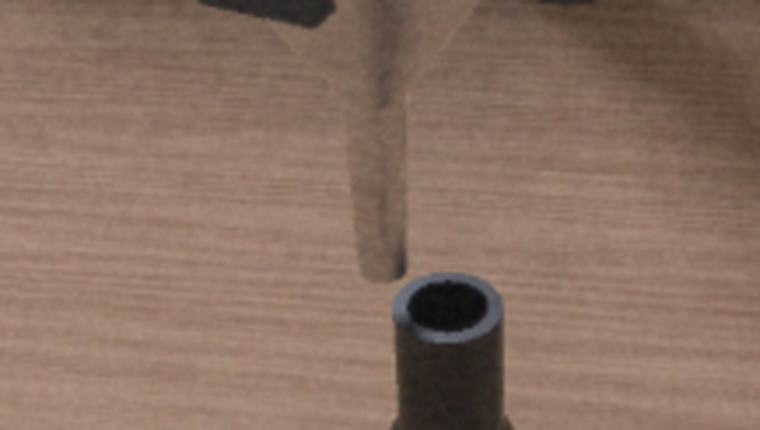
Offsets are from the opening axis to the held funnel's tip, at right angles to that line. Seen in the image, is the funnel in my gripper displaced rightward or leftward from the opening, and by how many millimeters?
Leftward, 12.0 mm

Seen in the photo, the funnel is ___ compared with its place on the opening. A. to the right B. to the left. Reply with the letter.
B

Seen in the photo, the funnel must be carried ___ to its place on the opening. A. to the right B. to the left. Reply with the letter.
A
